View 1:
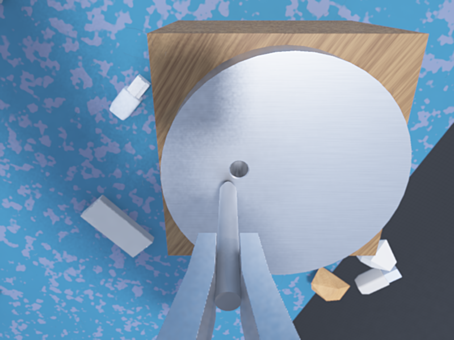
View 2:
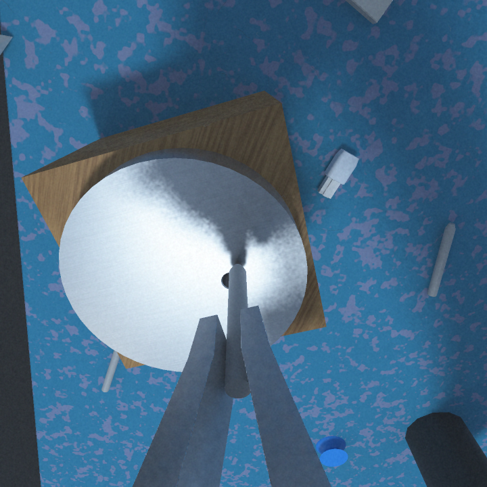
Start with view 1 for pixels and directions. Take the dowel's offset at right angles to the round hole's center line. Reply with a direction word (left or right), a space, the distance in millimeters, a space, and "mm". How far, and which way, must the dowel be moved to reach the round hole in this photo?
right 5.7 mm
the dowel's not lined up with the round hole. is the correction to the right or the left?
to the right
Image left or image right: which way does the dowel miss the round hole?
Image left
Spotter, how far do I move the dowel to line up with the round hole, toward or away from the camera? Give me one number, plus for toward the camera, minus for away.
+7.5 mm
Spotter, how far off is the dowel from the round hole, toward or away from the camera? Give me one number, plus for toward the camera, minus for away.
-7.5 mm
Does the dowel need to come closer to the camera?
Yes.
